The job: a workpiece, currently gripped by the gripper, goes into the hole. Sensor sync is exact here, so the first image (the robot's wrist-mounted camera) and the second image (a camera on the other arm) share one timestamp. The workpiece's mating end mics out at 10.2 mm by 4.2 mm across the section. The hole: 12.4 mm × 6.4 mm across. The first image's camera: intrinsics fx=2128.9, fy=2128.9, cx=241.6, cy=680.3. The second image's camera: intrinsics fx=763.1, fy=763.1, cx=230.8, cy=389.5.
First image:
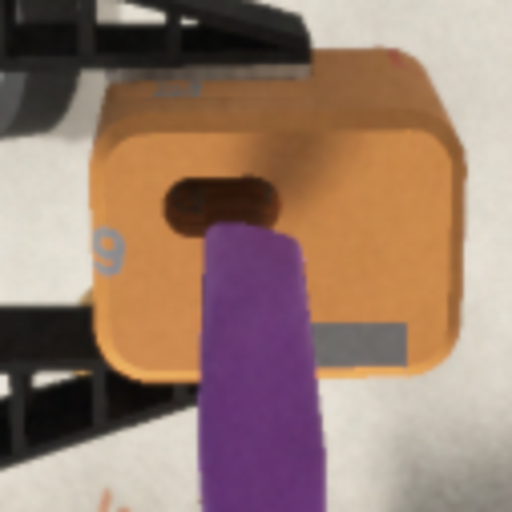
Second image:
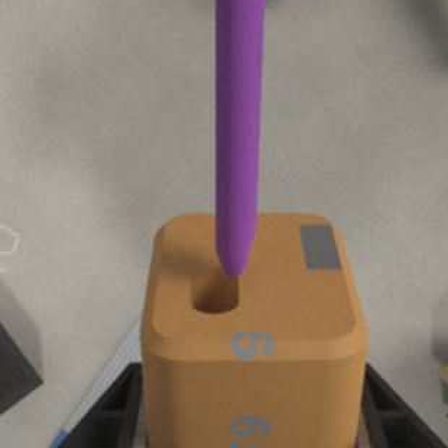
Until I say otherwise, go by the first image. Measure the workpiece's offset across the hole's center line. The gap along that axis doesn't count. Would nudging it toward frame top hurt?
No
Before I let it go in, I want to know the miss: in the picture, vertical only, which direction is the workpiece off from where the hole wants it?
Down
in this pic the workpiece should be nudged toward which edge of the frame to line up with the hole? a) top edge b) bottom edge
a
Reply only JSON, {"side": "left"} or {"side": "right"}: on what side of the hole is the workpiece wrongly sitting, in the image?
{"side": "right"}
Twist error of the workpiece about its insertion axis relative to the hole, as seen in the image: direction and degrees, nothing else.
clockwise 12°
